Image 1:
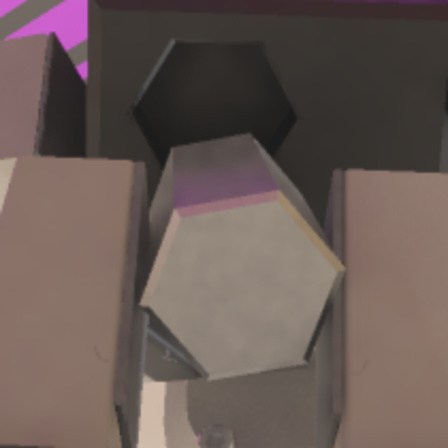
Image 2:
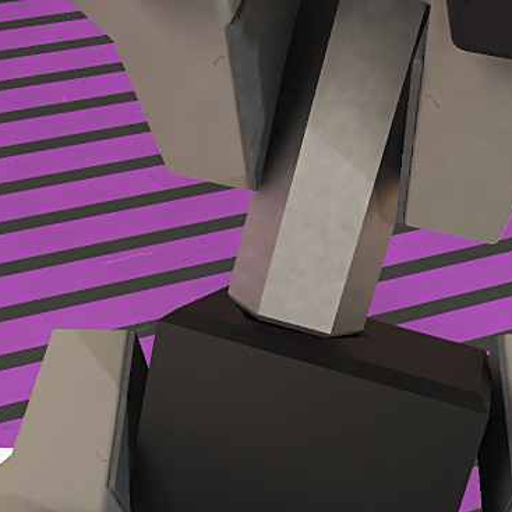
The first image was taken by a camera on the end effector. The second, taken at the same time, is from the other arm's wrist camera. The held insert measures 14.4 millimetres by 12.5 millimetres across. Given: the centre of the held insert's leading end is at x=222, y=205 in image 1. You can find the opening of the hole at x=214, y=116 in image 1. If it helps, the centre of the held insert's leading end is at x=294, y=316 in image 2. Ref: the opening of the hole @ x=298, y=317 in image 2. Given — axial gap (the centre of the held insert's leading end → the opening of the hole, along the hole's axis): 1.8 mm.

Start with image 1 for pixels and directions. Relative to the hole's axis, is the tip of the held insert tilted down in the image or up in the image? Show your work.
Tip at x=222, y=205
30 mm back along its center line: x=241, y=285
If it were straight, that would be at x=224, y=299
The difference has a component of 14.5 px up in the image
At about 13.81 px/mm, that's 14.5 / 13.81 = 1.0 mm
Its tail end leans asin(1.0 / 30) = 2° that way, so its tip points down in the image
So: down
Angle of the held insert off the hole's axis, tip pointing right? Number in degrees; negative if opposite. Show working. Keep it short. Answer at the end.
Tip at x=222, y=205
30 mm back along its center line: x=241, y=285
If it were straight, that would be at x=224, y=299
The difference has a component of 16.9 px right
At about 14.43 px/mm, that's 16.9 / 14.43 = 1.2 mm
Its tail end leans asin(1.2 / 30) = 2° that way, so its tip points left
So: -2
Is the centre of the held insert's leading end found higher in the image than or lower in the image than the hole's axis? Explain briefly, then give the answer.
Tip at x=222, y=205, hole at x=214, y=116
Gap along the axis ≈ 1.8 mm
Pushed straight in, it lands at x=222, y=201
Its miss has a component of 84.5 px down in the image
Scale that way ≈ 10.58 px/mm
Offset = 84.5 / 10.58 = 8.0 mm
So: lower
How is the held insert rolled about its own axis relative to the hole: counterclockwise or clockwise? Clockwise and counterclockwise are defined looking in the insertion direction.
counterclockwise
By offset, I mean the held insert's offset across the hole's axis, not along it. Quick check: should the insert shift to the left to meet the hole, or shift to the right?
It should shift to the left.
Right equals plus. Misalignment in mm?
0.8 mm
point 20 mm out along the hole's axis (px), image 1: x=214, y=155
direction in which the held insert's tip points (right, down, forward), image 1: [0.00, -0.23, 0.97]
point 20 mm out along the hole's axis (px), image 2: x=340, y=136
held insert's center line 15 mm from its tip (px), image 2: x=334, y=171
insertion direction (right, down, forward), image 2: [-0.21, 0.92, 0.32]
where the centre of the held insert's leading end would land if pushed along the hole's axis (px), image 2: x=290, y=333
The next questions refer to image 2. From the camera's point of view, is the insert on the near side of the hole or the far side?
The near side.
